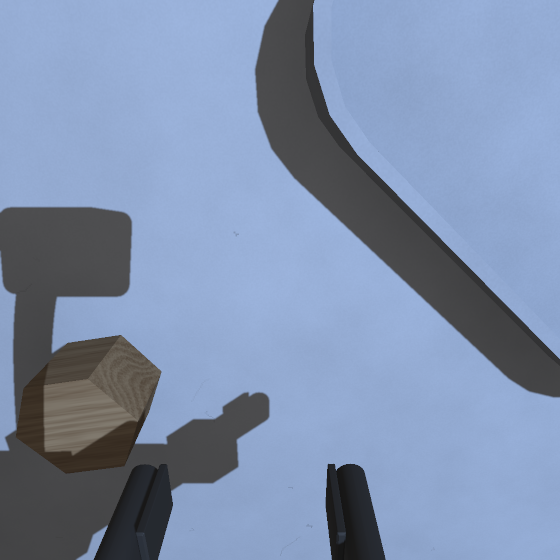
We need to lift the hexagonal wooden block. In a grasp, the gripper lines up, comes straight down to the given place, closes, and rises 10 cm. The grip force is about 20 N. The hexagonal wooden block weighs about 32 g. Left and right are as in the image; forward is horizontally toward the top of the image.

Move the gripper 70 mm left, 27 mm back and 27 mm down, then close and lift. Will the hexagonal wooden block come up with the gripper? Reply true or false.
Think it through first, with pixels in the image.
Open fingertips: (19, 475) and (140, 475)
Their height above the table: 37 mm
Way in: clear.
Between the pads: nothing. They close 5 mm short of it.
Answer: false

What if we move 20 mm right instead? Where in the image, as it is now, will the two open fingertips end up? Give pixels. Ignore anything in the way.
(234, 485) and (390, 485)

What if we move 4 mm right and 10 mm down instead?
(189, 457) and (333, 457)
